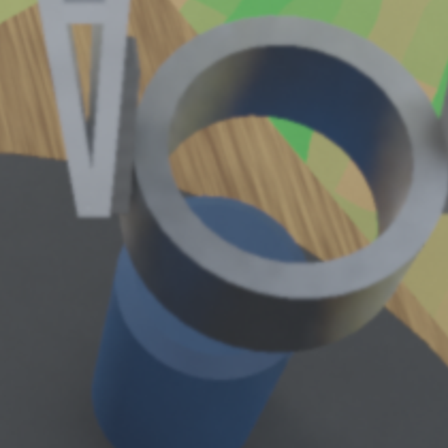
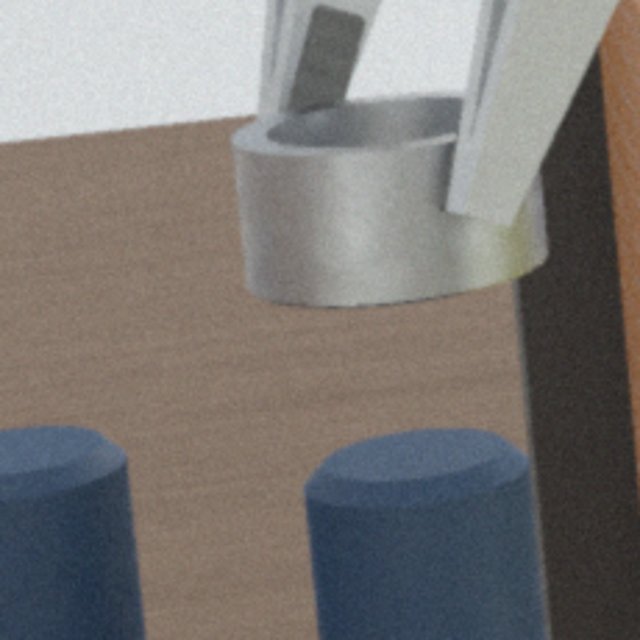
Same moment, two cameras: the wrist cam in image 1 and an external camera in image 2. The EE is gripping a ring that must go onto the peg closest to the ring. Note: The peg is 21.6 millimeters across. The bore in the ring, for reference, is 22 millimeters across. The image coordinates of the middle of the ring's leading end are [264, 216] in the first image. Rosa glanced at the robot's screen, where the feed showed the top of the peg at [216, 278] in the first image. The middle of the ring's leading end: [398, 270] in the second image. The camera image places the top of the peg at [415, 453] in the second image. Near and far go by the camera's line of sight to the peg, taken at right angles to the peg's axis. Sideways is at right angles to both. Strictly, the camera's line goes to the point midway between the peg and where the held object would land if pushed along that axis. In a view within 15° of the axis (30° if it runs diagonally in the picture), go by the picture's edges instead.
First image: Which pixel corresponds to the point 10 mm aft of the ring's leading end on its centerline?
[281, 171]
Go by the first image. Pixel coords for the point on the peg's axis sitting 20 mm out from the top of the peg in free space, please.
[244, 200]
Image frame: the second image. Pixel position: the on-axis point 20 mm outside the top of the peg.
[395, 251]
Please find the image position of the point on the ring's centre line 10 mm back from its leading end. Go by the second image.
[388, 167]
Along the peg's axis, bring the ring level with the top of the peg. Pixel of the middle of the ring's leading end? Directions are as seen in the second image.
[417, 460]
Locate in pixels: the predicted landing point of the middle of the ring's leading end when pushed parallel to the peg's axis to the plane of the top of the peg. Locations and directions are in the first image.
[236, 287]
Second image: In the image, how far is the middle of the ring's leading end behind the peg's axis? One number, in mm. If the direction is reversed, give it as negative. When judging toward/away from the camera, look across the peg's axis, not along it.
-2.3
